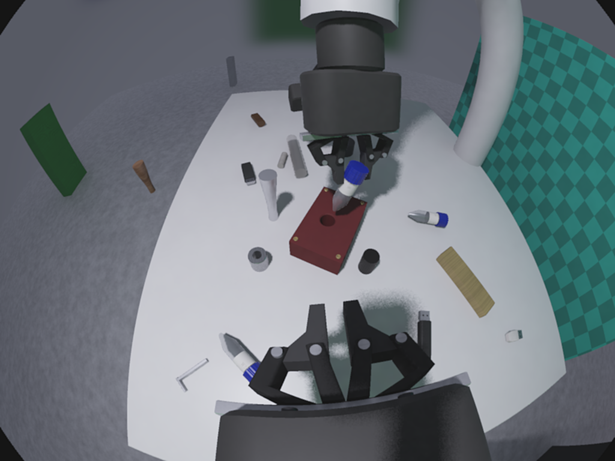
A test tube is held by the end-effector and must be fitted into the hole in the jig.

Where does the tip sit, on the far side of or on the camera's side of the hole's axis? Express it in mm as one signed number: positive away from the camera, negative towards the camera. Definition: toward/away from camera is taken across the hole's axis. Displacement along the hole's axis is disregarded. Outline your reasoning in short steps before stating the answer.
Tip at [334, 210], hole at [327, 219]
Gap along the axis ≈ 14.7 mm
Pushed straight in, it lands at [333, 218]
Its miss has a component of 1.7 px away from the camera
Scale that way ≈ 0.69 px/mm
Offset = 1.7 / 0.69 = 2.5 mm
Answer: 2.5

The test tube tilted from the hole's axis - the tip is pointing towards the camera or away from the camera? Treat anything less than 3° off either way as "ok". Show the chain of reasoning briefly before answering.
If it were straight, the test tube would be seen about 42° from end-on
It's seen about 52° from end-on
Its rear end leans 52 - 42 = 10° away from the camera, so its tip points towards the camera
Answer: Towards
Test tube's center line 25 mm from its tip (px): [344, 193]
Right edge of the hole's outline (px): [335, 220]
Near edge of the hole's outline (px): [326, 225]
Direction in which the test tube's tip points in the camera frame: [-0.32, 0.63, 0.71]
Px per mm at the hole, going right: 0.9
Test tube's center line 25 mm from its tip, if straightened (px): [337, 194]
